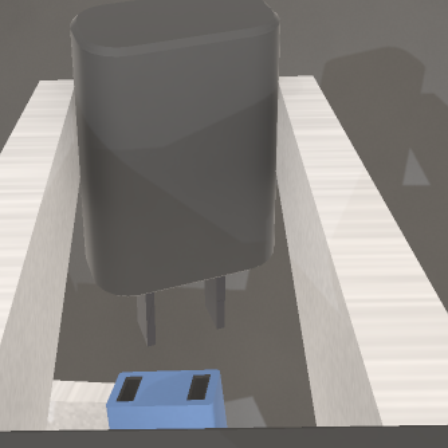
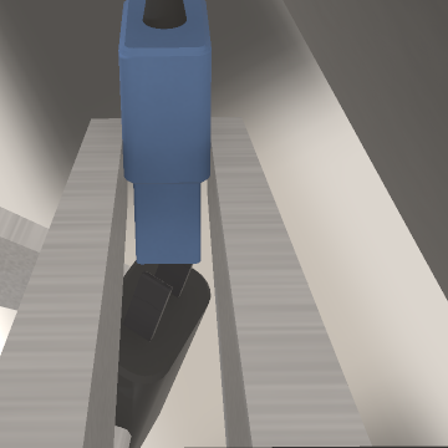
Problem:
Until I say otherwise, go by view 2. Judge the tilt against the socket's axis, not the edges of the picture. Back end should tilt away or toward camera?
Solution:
toward
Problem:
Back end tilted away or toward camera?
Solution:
away
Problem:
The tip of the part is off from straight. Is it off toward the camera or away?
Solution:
toward
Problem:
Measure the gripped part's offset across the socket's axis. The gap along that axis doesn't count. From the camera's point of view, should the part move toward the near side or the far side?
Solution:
Toward the near side.
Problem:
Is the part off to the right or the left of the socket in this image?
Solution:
The right
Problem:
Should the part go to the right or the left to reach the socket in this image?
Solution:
The left
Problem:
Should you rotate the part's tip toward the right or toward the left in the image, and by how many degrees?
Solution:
Toward the left, 15°
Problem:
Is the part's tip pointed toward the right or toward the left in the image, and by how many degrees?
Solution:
Toward the right, 15°
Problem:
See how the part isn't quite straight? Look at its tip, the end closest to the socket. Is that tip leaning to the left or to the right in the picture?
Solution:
Right
